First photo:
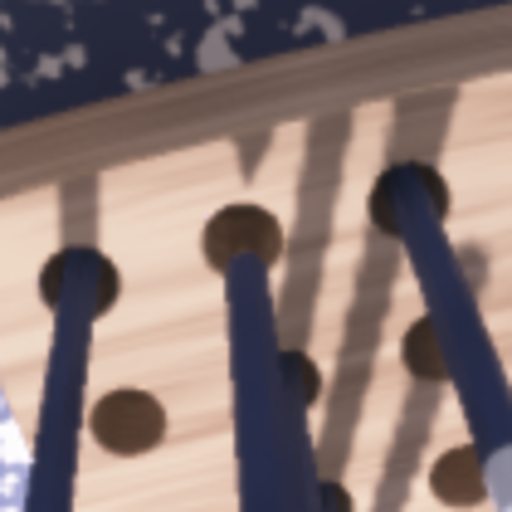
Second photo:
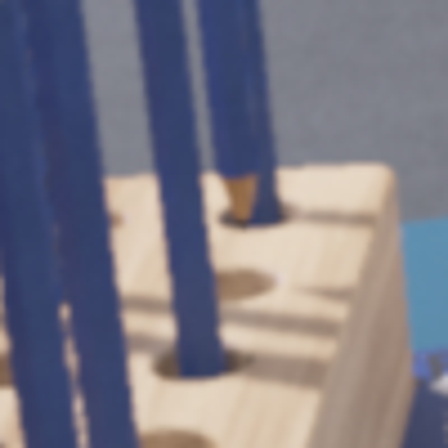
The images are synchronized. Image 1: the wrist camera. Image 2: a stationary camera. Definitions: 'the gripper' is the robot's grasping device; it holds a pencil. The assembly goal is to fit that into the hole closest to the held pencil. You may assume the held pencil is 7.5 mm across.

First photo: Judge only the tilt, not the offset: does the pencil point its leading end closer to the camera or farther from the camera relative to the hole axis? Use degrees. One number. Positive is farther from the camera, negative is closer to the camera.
0
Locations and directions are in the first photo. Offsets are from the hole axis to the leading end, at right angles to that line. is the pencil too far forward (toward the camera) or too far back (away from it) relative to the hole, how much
too far forward, 3 mm
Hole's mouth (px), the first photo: x=243, y=241
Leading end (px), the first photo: x=243, y=247
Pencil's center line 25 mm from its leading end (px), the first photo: x=249, y=312
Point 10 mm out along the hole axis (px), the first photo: x=245, y=265
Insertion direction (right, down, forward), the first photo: [-0.08, -0.59, 0.80]
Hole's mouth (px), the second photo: x=233, y=283
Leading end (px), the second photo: x=244, y=232
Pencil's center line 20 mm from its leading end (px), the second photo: x=230, y=110
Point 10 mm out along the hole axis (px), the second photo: x=226, y=224
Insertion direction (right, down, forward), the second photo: [0.13, 0.90, 0.41]
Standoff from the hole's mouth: 9 mm
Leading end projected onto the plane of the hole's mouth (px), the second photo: x=249, y=283
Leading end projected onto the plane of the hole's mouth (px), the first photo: x=241, y=227
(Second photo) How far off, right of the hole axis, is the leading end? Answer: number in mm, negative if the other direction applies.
3
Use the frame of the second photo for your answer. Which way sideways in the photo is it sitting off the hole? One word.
right
